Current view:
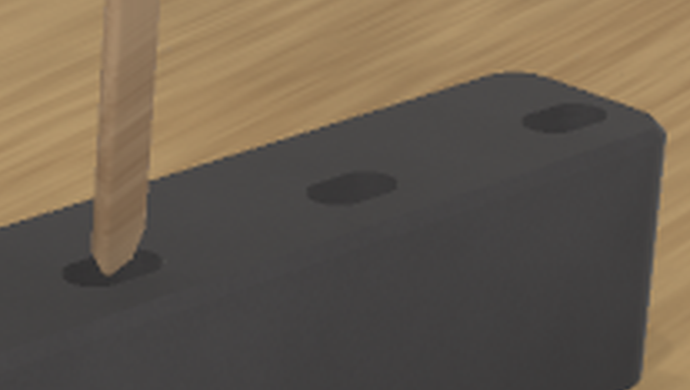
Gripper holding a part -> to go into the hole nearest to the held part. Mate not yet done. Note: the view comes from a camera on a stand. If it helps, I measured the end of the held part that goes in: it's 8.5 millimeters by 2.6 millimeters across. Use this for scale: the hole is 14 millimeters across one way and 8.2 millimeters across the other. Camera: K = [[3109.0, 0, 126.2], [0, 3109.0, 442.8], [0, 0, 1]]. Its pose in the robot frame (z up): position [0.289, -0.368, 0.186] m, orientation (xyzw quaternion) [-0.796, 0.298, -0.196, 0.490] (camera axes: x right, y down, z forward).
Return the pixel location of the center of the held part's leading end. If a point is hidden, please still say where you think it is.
[117, 262]
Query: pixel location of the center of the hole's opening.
[112, 267]
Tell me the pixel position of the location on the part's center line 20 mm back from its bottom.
[124, 134]
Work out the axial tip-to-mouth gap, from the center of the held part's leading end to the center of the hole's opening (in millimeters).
2 mm
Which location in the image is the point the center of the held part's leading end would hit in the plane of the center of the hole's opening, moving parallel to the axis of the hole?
[116, 274]
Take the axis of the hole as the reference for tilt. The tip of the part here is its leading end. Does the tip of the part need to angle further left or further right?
Further right
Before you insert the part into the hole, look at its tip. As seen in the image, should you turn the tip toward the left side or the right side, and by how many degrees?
The right side, 2 degrees
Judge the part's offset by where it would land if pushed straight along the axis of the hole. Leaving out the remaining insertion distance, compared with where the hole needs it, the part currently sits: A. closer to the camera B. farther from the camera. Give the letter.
A
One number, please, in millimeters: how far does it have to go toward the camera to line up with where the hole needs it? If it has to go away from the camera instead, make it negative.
-2 mm
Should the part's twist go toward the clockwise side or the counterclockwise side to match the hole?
clockwise
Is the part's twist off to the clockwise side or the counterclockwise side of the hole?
counterclockwise
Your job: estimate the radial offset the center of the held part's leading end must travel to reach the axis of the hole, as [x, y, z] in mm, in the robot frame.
[1.1, 2.0, 0.0]
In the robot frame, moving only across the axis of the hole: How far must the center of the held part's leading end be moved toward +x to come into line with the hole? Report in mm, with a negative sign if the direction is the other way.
1
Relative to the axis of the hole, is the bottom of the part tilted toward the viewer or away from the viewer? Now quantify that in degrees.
away, 19°
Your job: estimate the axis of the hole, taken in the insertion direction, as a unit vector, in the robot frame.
[0.00, 0.00, -1.00]
